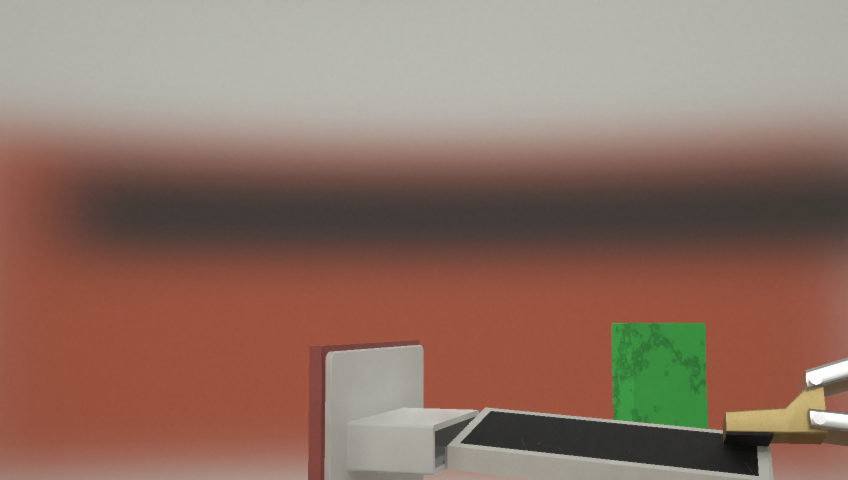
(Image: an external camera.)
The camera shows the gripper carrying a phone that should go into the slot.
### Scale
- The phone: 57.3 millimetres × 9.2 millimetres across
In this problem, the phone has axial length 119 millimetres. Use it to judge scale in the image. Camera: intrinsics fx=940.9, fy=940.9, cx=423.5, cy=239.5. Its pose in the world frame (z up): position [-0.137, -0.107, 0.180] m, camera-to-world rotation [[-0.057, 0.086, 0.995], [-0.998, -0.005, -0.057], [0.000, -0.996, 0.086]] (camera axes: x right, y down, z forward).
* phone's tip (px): [464, 435]
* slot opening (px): [458, 439]
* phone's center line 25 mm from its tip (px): [523, 442]
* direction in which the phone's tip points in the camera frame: [-0.95, -0.04, 0.31]
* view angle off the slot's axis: 74°
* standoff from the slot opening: 1 mm
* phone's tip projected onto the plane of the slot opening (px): [461, 435]
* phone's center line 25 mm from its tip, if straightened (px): [523, 438]
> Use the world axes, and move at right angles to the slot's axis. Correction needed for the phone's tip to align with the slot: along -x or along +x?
-x
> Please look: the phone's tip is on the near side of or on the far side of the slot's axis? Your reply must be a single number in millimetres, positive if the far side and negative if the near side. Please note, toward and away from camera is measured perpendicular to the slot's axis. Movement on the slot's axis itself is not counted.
+5
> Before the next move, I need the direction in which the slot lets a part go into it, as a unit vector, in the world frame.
[0.37, 0.93, 0.00]
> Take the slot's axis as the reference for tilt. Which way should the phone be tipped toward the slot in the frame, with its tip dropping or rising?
dropping
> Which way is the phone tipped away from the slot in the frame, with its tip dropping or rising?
rising
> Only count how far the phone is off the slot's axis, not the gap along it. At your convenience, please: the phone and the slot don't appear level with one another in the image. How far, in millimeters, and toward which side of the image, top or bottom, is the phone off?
Toward the top, 2 mm
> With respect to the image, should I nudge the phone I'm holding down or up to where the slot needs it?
down
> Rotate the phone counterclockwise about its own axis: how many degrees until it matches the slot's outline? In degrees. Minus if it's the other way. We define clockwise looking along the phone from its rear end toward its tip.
-10
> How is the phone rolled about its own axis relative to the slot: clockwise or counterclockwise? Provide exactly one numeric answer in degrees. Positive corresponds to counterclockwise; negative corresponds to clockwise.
+10
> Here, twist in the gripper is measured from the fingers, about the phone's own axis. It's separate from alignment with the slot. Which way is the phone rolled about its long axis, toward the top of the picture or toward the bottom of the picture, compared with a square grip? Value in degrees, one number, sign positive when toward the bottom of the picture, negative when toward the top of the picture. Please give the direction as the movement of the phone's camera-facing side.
+30
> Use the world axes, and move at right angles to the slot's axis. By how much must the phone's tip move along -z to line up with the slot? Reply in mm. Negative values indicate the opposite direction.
+1
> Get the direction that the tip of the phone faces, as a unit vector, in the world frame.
[0.36, 0.93, 0.06]
